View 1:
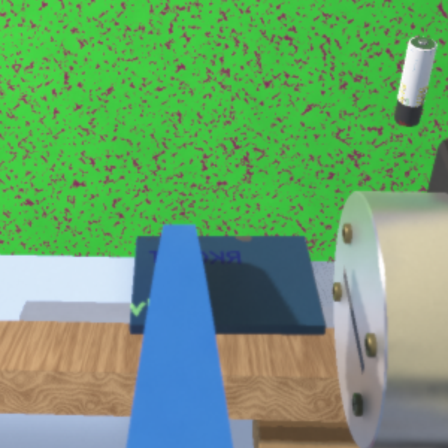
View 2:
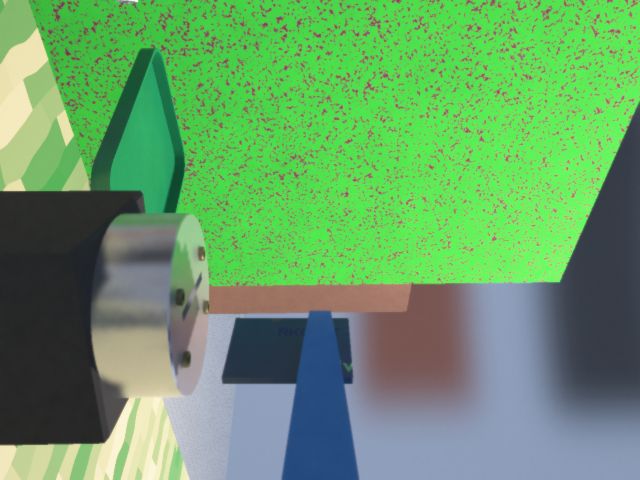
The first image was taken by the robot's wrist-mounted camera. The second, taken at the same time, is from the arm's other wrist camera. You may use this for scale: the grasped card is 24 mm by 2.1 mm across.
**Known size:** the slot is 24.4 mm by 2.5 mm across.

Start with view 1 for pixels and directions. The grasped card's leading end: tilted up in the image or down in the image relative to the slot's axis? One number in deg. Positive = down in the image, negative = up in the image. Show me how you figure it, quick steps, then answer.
Leading end at (314, 281)
30 mm back along its center line: (144, 281)
If it were straight, that would be at (144, 278)
The difference has a component of 3.3 px down in the image
At about 5.78 px/mm, that's 3.3 / 5.78 = 0.6 mm
Its rear end leans asin(0.6 / 30) = 1° that way, so its leading end points up in the image
=> -1
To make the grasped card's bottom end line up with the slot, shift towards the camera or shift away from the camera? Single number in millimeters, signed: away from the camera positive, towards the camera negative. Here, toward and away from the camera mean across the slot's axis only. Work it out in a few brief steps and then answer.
View 1: leading end at (314, 281), slot at (353, 316)
View 2: leading end at (229, 348), slot at (192, 294)
Let g be the gap along the axis, d the offset away from view 1's camera, and s the offset downward in view 1
s ≈ -6.1 mm
In view 1 it looks 6.4 mm out along the axis: 0.98 g + 0.19 d = 6.4
In view 2 it looks 14.1 mm across the axis (down is positive): -0.96 d - 0.26 s = 14.1
Solving: g = 9.1 mm, d = -13.0 mm
=> +13.0
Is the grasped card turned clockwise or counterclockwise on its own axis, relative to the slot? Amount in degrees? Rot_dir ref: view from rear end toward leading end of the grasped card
Counterclockwise, 8°
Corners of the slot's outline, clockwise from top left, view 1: (344, 265), (364, 366), (362, 375), (343, 273)
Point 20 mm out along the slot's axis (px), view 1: (247, 314)
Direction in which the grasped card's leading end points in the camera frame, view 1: [1.00, 0.00, 0.00]
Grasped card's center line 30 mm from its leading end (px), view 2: (343, 348)
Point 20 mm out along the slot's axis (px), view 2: (269, 293)
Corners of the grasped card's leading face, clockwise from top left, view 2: (235, 317), (236, 323), (221, 383), (221, 377)
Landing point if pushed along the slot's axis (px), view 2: (194, 348)
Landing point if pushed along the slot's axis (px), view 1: (366, 283)
